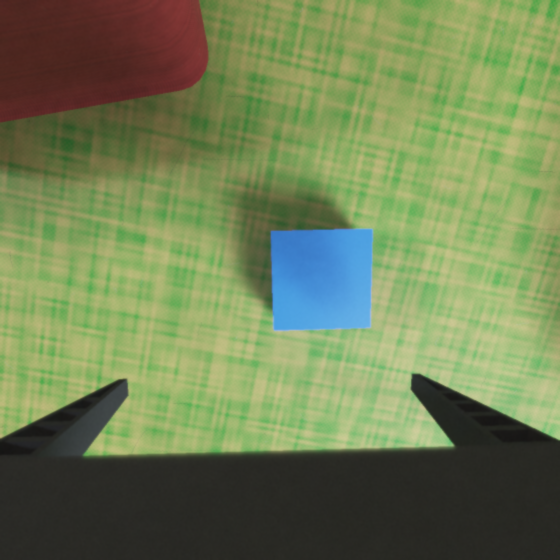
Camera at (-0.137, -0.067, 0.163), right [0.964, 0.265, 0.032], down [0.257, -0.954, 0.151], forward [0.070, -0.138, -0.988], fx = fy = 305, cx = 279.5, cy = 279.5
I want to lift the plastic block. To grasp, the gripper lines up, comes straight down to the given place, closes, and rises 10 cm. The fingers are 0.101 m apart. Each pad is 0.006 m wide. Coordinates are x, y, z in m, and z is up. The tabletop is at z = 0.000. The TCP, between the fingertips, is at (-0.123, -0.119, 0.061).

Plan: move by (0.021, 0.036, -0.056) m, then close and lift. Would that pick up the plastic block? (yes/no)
yes

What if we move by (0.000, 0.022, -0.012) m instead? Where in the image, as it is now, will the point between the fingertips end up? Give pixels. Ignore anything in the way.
(286, 317)

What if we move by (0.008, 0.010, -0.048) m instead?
(291, 323)
